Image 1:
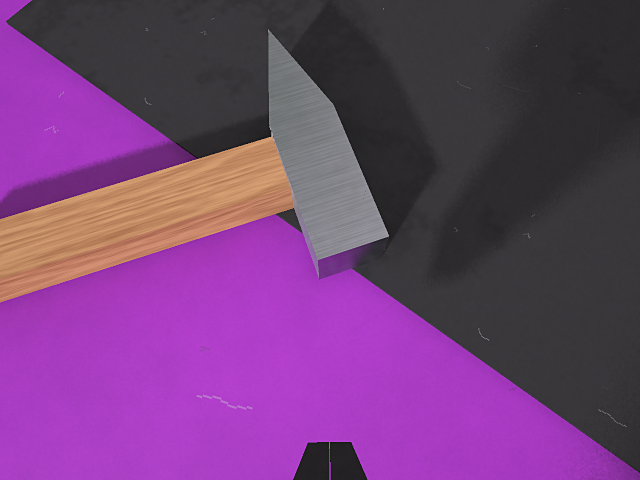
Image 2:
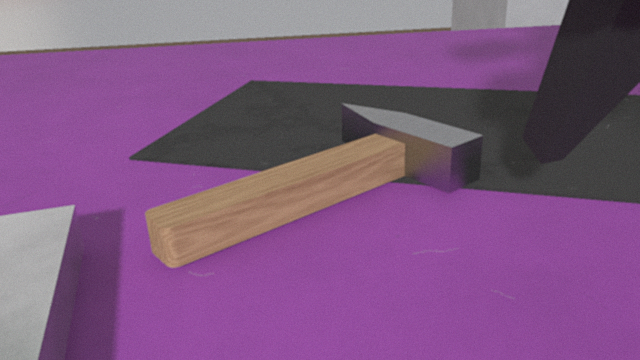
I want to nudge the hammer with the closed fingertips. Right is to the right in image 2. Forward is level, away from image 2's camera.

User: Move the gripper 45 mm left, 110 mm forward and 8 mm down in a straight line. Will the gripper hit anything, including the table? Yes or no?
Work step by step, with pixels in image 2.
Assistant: Path of the gripper's tip: [540, 150] to [398, 99]
Height above the table: 45 mm to 37 mm
Nothing is in the way.
Answer: No
